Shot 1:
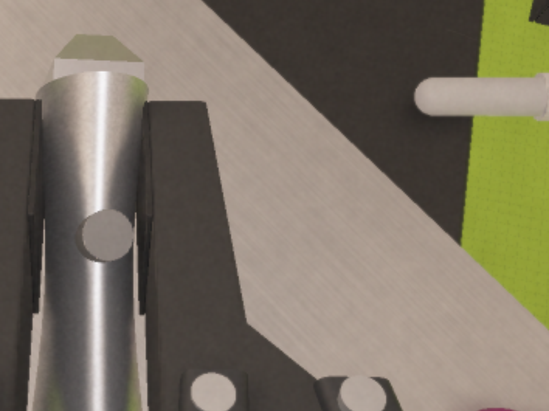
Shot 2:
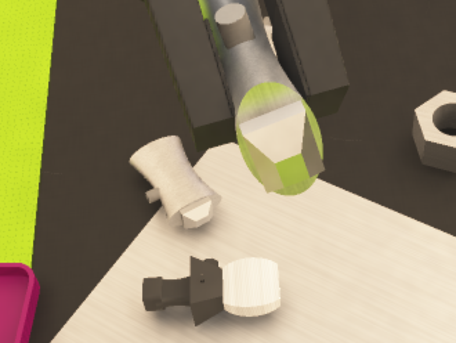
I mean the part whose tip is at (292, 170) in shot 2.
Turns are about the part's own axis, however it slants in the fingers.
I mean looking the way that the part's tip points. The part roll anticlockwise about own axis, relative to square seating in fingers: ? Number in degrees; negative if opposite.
-8
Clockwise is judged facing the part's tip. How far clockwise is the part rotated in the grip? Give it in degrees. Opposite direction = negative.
-8
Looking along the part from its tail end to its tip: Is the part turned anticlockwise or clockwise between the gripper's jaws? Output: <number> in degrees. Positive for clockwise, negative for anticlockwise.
8
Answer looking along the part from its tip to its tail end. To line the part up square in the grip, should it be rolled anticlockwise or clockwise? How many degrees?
Clockwise, 8 degrees
